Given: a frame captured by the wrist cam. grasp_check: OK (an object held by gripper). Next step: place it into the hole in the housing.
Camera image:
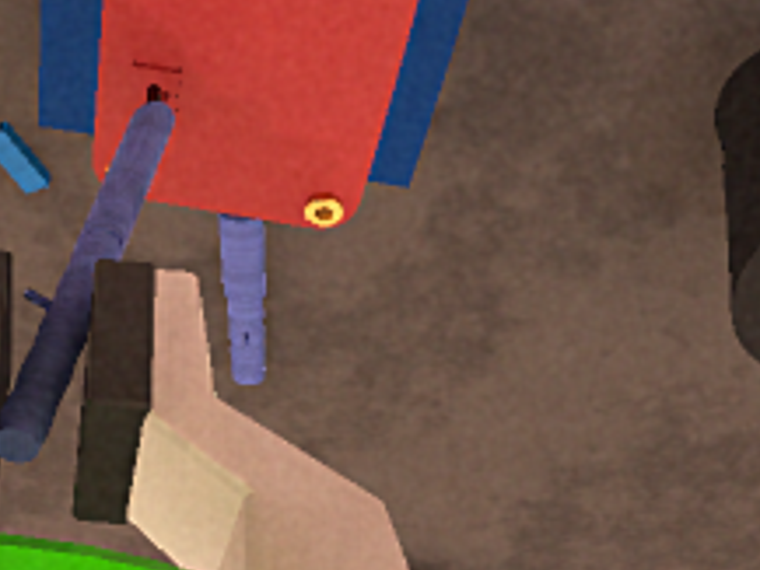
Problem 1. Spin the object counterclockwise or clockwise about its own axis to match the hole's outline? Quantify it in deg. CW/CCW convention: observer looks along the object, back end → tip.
Can't tell exactly from this view: probably between 7° clockwise and 31° counterclockwise. A closer look or another angle would help.
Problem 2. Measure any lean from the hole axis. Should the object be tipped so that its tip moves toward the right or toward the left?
Its tip should move toward the left.
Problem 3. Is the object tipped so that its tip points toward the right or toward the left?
Its tip points toward the right.
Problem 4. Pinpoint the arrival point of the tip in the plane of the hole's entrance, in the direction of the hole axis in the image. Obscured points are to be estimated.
(163, 91)
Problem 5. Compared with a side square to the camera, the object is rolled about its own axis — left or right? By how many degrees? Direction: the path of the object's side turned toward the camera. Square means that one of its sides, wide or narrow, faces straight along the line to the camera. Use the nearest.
Unclear from this view: somewhere between 18° left and 20° right. A closer look or another angle would help.
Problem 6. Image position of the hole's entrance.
(153, 96)
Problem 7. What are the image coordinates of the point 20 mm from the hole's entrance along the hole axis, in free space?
(134, 185)
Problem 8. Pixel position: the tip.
(161, 99)
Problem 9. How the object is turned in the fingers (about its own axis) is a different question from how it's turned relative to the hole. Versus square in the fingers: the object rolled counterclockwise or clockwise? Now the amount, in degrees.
Hard to tell from this view: probably between 52° clockwise and 14° clockwise. A closer look or another angle would help.
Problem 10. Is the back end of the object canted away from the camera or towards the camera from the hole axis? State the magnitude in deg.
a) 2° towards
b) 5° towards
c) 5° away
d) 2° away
d
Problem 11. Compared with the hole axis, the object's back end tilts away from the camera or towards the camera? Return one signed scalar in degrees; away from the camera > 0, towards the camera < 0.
2
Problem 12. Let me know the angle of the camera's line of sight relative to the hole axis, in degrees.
39°
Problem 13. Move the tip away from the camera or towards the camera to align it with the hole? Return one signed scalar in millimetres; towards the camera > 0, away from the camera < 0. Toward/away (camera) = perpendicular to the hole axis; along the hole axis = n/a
-1.3
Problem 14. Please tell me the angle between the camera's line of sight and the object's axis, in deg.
42°
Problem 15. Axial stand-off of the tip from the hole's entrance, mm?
1.9 mm
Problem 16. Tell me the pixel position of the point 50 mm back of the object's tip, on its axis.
(53, 356)
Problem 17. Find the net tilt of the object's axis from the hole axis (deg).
8°
